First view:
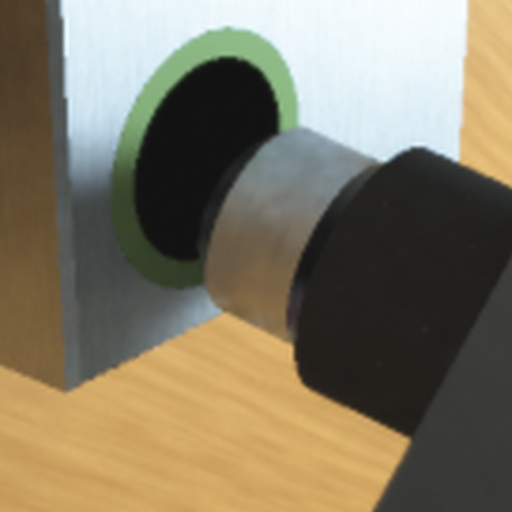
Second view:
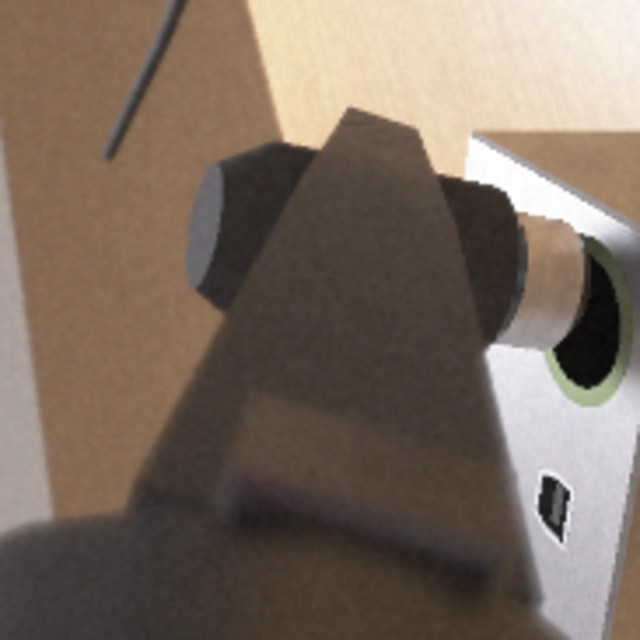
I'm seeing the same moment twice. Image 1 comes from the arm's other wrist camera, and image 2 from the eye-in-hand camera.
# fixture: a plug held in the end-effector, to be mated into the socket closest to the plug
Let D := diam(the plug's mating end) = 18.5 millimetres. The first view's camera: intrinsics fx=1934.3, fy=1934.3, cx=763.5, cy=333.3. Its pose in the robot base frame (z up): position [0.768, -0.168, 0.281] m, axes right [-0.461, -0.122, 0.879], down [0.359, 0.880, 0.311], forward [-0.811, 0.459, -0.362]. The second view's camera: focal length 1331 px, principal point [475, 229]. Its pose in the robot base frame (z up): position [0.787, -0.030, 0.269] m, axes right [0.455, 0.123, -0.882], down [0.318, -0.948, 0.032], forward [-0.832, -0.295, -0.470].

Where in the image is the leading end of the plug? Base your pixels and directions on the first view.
[241, 207]
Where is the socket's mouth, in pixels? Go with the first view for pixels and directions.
[210, 159]
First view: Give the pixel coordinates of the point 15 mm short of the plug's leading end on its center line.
[381, 274]
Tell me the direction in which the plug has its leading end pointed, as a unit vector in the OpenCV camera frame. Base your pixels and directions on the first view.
[-0.89, -0.41, 0.18]
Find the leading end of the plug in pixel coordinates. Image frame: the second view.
[566, 288]
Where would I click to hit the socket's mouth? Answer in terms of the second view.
[582, 320]
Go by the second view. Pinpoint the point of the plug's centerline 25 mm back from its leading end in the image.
[402, 259]
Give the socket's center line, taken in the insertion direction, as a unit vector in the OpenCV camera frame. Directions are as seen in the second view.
[0.88, -0.03, 0.47]
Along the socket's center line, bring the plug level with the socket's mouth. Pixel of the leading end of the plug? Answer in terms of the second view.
[581, 287]
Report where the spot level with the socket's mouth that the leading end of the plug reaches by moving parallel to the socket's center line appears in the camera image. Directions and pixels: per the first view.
[221, 200]
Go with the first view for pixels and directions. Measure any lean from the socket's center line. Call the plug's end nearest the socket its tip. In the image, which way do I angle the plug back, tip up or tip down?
Tip down
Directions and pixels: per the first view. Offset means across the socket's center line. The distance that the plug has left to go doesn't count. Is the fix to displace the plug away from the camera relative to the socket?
No
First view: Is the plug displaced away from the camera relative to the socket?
Yes
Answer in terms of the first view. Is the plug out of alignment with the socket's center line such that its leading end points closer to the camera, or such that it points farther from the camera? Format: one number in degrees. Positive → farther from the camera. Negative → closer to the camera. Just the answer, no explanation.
-10.8
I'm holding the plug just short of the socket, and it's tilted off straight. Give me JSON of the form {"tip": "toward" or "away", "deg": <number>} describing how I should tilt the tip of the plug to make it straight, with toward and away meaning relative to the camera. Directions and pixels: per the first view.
{"tip": "away", "deg": 10.8}
